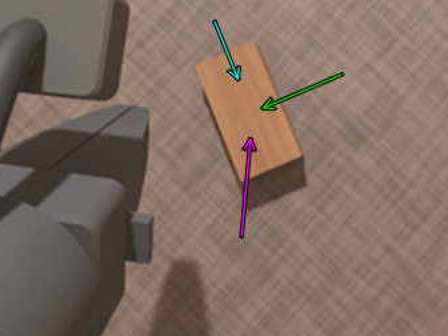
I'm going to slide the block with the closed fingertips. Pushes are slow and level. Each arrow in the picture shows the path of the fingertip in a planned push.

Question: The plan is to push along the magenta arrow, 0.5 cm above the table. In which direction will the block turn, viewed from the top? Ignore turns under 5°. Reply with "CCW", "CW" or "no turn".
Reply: no turn
